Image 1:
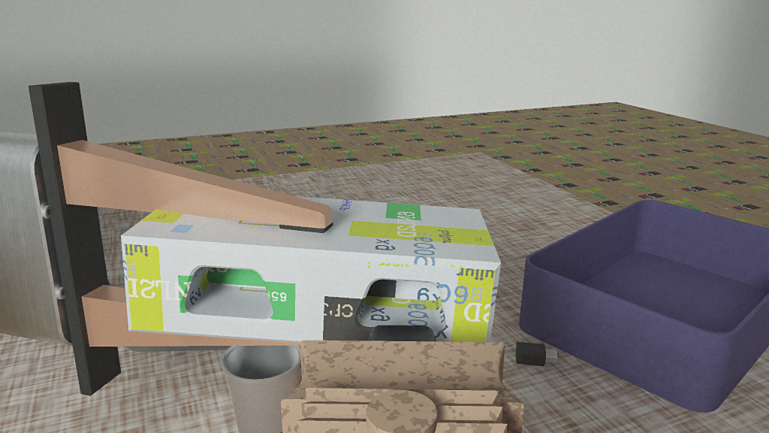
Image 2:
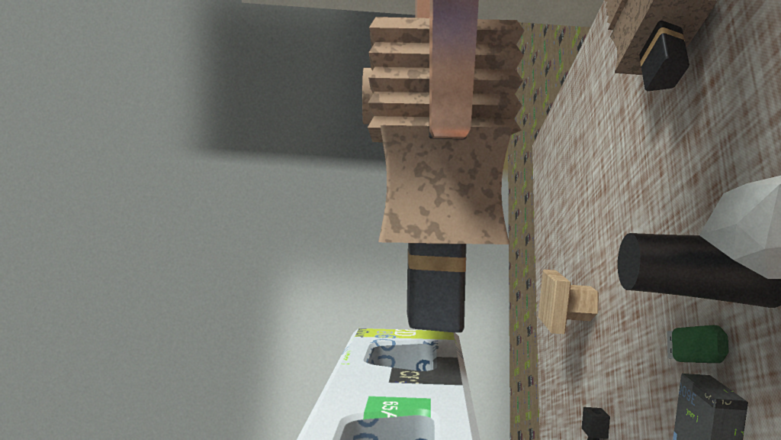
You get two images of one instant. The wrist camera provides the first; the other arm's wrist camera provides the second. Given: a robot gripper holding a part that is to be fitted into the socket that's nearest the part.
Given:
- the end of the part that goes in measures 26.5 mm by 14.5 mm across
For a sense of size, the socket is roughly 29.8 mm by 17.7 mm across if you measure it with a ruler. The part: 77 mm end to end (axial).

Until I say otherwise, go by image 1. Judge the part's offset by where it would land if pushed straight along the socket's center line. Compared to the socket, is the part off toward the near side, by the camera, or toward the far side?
Toward the far side, 9 mm.
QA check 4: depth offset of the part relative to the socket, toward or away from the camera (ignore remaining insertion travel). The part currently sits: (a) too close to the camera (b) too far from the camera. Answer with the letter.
b
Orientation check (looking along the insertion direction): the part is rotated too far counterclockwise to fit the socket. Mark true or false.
True
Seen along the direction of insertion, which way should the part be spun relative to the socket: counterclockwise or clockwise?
It should be spun clockwise.
